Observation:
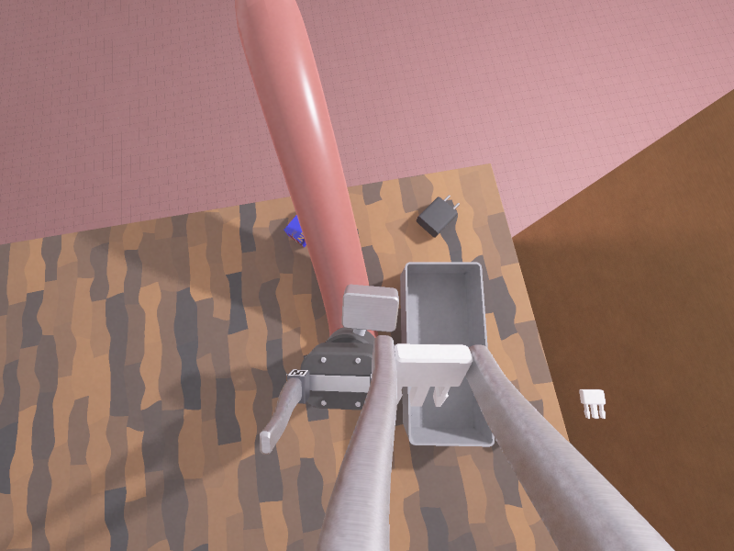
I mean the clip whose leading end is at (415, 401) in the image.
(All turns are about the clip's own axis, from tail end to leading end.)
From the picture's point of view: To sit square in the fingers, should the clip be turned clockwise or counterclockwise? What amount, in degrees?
Clockwise, 6.4°
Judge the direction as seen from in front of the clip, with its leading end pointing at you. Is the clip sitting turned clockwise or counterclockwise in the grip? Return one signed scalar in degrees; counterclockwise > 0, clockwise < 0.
-6.4
